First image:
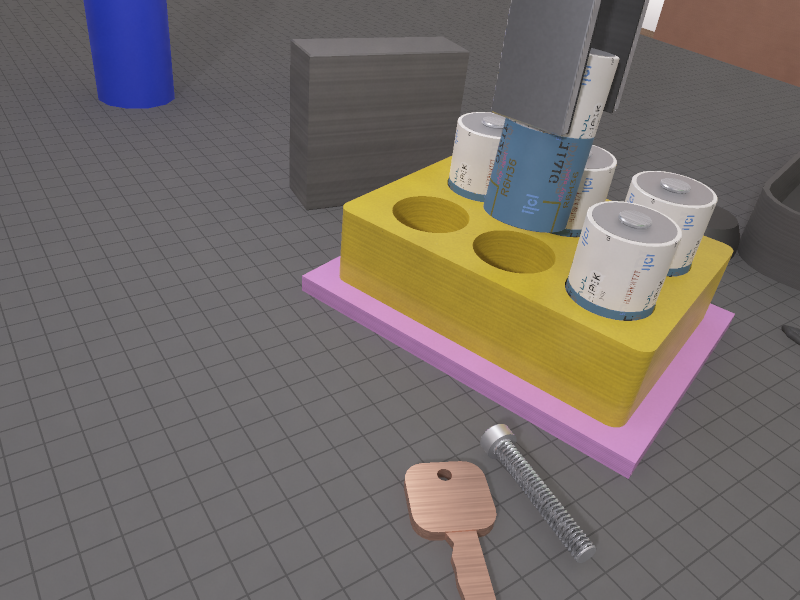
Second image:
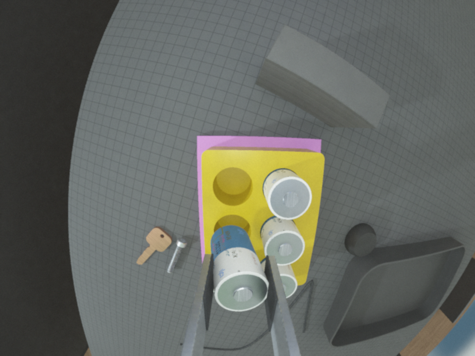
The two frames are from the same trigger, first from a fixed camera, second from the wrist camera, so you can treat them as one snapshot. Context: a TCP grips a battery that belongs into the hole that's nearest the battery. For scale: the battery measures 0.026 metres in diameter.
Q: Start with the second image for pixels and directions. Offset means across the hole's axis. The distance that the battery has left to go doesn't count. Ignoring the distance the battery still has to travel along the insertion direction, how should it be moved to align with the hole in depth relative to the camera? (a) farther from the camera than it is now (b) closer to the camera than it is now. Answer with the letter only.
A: b

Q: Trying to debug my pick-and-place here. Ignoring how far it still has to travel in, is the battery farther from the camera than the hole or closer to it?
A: Farther

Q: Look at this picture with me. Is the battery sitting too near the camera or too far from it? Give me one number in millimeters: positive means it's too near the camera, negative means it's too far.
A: -1 mm

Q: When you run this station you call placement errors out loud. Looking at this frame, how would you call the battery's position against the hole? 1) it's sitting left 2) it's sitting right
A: 1

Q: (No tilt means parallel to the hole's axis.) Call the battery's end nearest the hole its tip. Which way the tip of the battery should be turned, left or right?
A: It should be turned to the right.
